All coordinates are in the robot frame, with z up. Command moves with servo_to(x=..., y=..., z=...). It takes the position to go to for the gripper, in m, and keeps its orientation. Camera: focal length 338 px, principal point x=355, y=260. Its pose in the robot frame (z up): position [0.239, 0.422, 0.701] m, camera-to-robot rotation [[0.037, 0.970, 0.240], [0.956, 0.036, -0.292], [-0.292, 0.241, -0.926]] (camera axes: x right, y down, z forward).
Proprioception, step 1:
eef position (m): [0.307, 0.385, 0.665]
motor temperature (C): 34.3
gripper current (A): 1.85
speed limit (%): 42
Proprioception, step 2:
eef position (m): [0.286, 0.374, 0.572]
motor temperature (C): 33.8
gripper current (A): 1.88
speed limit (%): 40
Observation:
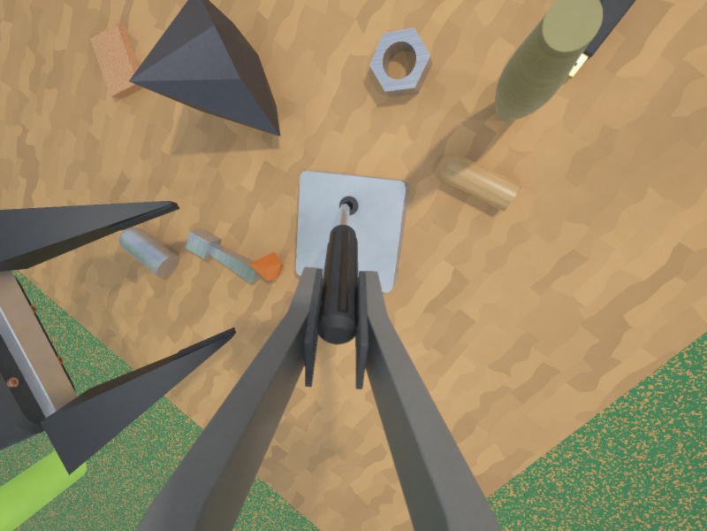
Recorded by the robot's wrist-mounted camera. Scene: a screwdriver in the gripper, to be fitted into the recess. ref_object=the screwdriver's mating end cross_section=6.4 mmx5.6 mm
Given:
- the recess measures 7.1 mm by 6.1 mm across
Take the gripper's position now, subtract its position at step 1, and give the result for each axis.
[-0.021, -0.011, -0.093]
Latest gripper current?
1.88 A
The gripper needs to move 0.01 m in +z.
servo_to(x=0.286, y=0.374, z=0.582)
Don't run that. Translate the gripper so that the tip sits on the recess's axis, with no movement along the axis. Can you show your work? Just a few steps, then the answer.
Now at [0.286, 0.374, 0.572]
Move by [0.000, -0.002, 0.000]
x: 0.286 + 0.000 = 0.286
y: 0.374 - 0.002 = 0.372
z: 0.572 + 0.000 = 0.572
Answer: servo_to(x=0.286, y=0.372, z=0.572)
